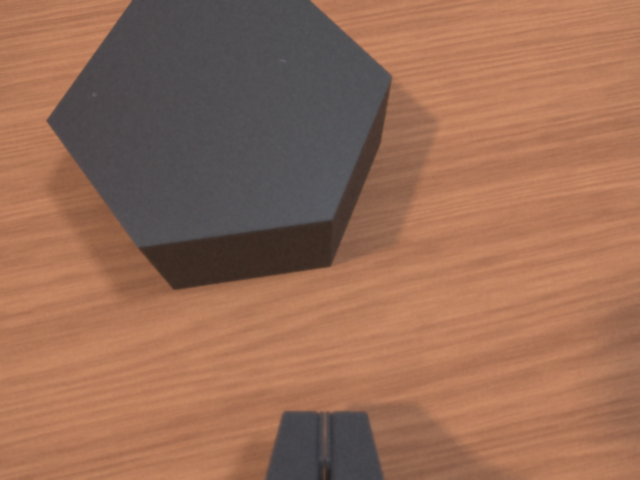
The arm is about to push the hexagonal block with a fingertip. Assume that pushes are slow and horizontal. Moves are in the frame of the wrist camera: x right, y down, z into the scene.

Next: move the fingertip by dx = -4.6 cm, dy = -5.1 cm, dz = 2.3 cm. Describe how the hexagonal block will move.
It slides, and turns clockwise by about 25° (seen from above).
